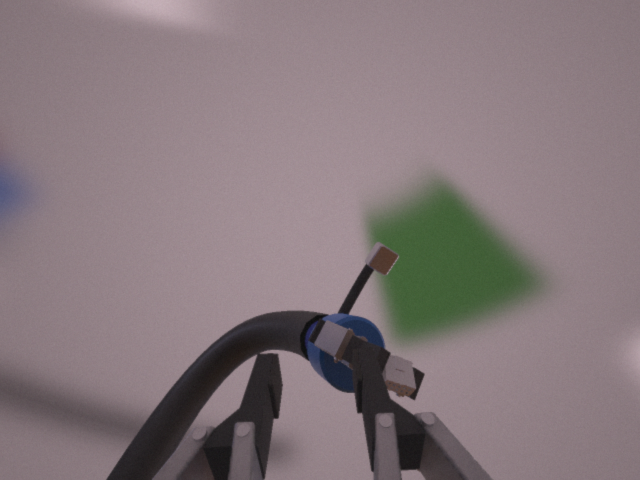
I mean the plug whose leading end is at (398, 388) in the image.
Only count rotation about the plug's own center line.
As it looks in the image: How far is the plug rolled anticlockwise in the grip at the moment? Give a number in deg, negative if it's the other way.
16

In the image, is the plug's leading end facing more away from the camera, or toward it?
Toward

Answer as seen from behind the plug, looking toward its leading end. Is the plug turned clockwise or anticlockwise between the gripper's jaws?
Clockwise
